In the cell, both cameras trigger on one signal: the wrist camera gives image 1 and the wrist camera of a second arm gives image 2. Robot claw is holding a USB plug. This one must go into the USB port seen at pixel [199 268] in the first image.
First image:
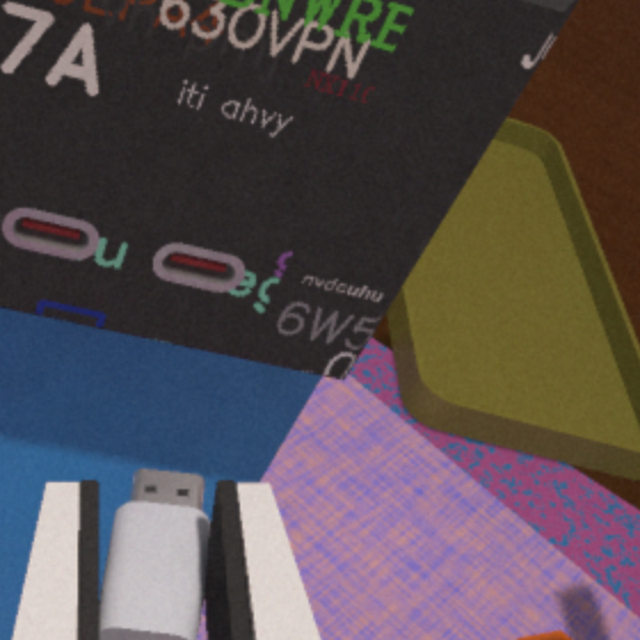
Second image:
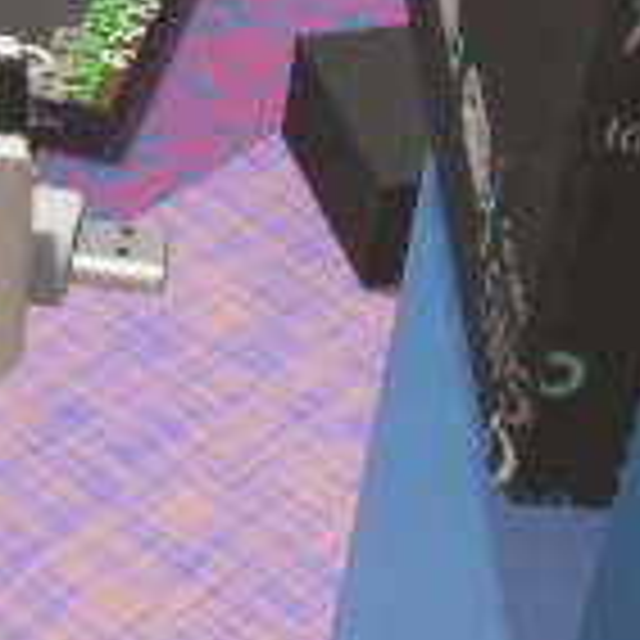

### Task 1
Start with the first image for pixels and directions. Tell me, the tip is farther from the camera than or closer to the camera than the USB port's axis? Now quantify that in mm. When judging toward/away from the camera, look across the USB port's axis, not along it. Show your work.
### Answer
The first image: tip at (169, 477), USB port at (199, 268)
The second image: tip at (167, 263), USB port at (475, 126)
Let g be the gap along the axis, d the offset away from the first image's camera, and s the offset to the right in the first image
s ≈ -5.2 mm
In the first image it looks 22.6 mm out along the axis: 0.6 g + 0.8 d + 0.03 s = 22.6
In the second image it looks 21.8 mm out along the axis: 0.98 g + 0.05 d - 0.19 s = 21.8
Solving: g = 20.6 mm, d = 13.0 mm
Answer: 13.0 mm farther

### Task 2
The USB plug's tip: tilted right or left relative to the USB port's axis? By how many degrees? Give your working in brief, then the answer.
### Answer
Tip at (169, 477)
20 mm back along its center line: (149, 615)
If it were straight, that would be at (177, 620)
The difference has a component of 27.0 px left
At about 9.65 px/mm, that's 27.0 / 9.65 = 2.8 mm
Its rear end leans asin(2.8 / 20) = 8° that way, so its tip points right
Answer: 8 degrees right

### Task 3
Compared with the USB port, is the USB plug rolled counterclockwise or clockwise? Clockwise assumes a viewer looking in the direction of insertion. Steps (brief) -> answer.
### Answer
Across its tip, its midline runs from (134, 473) to (204, 481)
Matched to the USB port, that would run from (135, 467) to (202, 487)
So it's rolled about 15° counterclockwise
Answer: counterclockwise

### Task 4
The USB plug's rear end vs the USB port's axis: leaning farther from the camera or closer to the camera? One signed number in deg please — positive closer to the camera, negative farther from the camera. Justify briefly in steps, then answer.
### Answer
If it were straight, the USB plug would be seen about 48° from end-on
It's seen about 46° from end-on
Its rear end leans 48 - 46 = 2° closer to the camera, so its tip points farther from the camera
Answer: 2
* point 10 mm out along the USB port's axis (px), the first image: (204, 324)
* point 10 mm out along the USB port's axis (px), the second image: (335, 120)
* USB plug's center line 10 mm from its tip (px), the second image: (33, 244)
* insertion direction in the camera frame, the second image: [1.00, 0.04, 0.07]
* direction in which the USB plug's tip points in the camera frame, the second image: [0.99, 0.14, -0.04]
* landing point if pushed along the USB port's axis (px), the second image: (444, 275)
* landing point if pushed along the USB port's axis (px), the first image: (162, 357)

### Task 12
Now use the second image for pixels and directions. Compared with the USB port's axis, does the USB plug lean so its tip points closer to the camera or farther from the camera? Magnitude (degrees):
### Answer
7 degrees closer

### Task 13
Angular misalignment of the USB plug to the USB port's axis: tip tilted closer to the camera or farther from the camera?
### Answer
closer

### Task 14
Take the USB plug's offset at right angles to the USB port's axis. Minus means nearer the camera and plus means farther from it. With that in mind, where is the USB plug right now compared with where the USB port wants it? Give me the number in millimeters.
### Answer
+8.8 mm

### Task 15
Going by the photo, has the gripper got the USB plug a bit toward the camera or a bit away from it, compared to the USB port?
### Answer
A bit away from the camera, 8.8 mm.

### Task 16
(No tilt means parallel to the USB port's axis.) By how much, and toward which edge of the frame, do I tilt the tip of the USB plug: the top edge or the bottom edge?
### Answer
5° toward the top edge

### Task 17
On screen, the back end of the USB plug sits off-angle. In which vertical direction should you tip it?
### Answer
Down
